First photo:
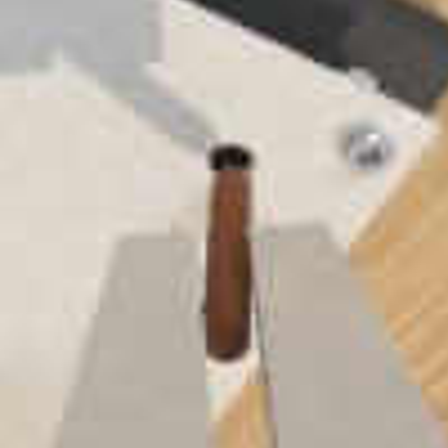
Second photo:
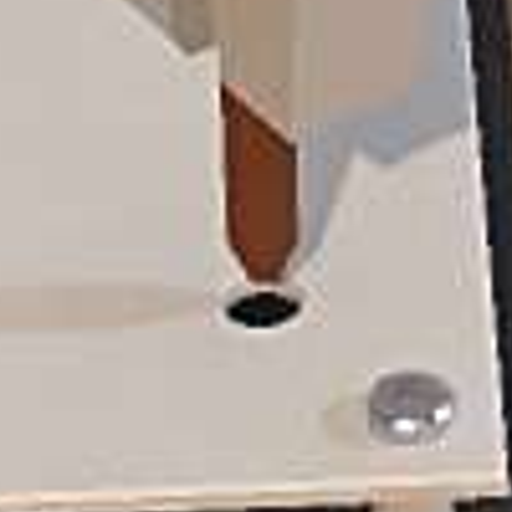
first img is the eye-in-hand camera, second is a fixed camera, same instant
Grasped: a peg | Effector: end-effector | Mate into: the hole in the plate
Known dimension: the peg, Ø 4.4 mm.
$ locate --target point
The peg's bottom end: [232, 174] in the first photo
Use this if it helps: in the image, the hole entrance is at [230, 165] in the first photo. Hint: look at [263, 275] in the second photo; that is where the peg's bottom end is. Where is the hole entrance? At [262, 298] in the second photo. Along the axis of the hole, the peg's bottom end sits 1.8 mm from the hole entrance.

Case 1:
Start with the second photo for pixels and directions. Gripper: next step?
Swing the peg's rear end 7° toward the camera, pivoting on its tip. Then slide it straight in.
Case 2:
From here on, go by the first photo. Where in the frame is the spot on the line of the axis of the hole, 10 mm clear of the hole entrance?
[237, 226]
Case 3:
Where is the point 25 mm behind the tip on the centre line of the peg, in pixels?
[226, 324]
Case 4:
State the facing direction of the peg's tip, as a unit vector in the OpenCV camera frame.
[0.07, -0.38, 0.92]
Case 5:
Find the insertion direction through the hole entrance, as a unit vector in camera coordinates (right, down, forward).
[-0.02, -0.45, 0.89]
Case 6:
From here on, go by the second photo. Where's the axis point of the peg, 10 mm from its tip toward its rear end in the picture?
[259, 135]
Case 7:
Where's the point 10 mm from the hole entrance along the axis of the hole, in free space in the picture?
[253, 171]
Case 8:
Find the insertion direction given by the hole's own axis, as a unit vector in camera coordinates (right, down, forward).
[0.03, 0.81, 0.58]
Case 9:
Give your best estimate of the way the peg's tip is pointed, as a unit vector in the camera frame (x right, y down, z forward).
[0.01, 0.88, 0.48]
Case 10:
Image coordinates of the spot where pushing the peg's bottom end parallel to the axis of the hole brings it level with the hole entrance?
[265, 297]
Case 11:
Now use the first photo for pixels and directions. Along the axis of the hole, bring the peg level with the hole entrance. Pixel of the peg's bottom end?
[231, 163]
